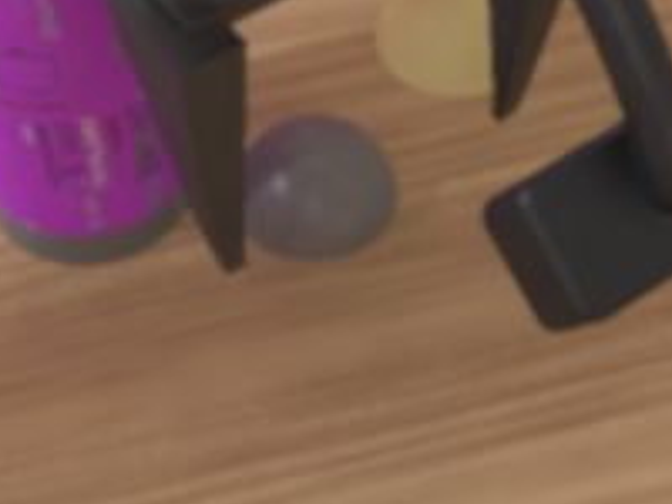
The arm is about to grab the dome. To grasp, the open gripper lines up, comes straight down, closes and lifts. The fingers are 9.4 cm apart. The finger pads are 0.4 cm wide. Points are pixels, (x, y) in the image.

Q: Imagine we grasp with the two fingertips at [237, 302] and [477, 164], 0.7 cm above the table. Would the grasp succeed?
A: No.
